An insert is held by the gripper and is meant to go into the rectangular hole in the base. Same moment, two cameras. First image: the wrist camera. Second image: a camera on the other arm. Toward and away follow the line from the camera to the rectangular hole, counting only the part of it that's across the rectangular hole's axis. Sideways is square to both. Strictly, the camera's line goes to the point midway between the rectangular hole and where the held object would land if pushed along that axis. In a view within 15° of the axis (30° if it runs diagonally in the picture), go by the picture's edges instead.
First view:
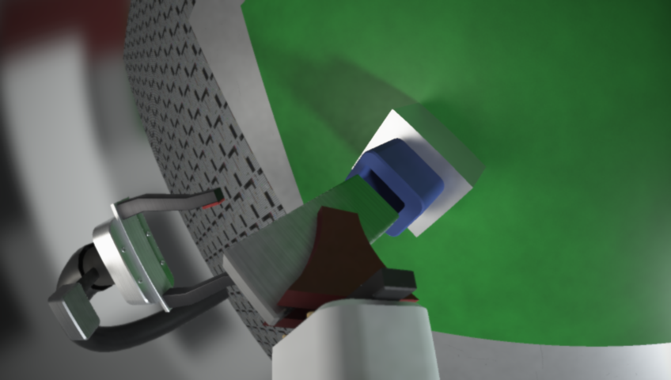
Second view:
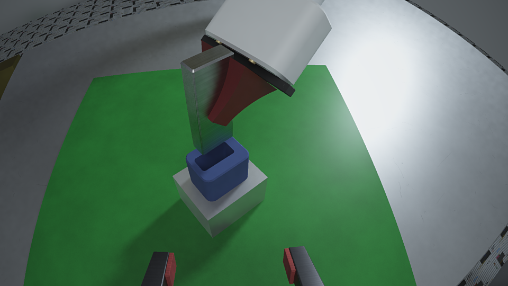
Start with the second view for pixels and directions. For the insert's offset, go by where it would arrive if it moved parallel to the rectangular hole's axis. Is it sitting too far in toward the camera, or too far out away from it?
Too far out away from it
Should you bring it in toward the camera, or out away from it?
In toward the camera
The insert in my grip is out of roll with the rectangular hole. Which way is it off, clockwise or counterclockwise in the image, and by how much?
Counterclockwise, by 2°.
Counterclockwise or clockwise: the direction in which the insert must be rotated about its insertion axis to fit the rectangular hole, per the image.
clockwise
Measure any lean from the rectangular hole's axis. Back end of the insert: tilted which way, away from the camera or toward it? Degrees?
Toward the camera, 2°
